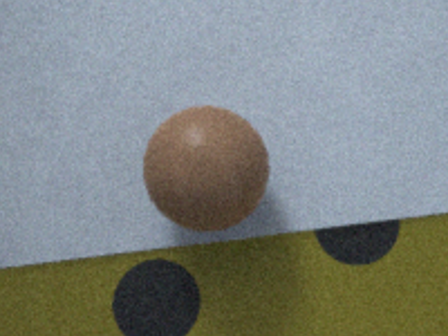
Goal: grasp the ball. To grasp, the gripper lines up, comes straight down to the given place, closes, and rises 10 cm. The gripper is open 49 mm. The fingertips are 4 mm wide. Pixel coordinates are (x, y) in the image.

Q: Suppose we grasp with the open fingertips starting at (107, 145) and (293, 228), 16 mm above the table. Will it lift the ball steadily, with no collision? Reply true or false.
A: true
